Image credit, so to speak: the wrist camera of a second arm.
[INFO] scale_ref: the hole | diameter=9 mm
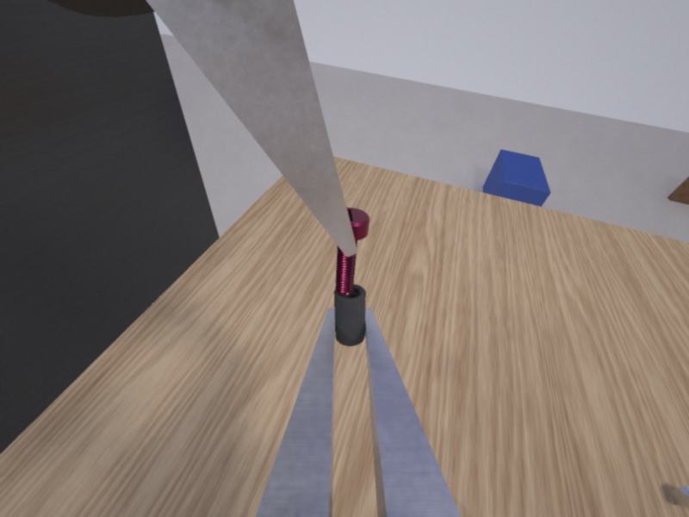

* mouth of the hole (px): (349, 291)
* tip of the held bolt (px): (344, 289)
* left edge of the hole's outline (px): (339, 291)
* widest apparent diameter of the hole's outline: 21 px
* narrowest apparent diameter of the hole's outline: 11 px
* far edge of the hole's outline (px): (349, 285)
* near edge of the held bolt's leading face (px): (344, 295)
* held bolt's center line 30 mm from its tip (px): (348, 227)
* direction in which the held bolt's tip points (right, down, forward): [-0.06, 0.83, 0.55]
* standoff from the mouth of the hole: 0.7 mm
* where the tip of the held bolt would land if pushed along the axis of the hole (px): (344, 290)
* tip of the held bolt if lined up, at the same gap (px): (349, 289)
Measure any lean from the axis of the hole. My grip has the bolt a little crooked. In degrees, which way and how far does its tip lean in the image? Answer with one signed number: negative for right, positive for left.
4°
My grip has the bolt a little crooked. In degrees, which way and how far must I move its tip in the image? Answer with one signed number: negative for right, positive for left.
-4°
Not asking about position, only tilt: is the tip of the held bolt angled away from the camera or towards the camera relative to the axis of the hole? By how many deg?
away, 8°
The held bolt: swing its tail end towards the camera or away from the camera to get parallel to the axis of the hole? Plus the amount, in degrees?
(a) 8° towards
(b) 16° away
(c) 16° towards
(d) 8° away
d
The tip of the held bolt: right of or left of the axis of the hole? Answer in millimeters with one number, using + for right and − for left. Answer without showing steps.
-2.4
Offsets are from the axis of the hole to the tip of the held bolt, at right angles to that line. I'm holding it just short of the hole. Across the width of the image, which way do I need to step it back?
To the right.
